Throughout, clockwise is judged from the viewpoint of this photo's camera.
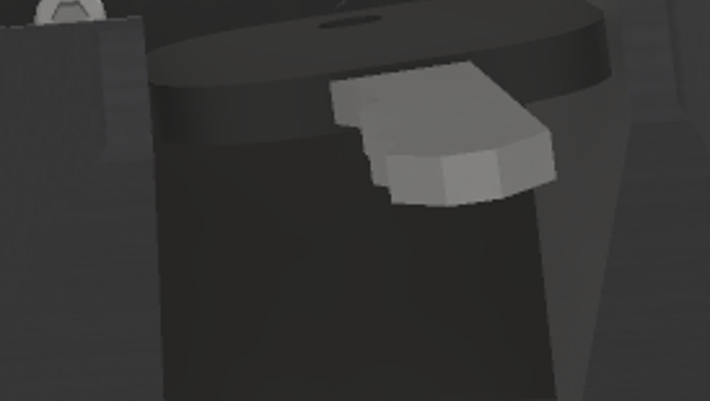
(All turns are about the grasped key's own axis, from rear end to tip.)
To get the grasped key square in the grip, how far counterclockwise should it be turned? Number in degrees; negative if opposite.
-4

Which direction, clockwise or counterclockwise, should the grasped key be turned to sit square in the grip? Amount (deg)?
Clockwise, 4°
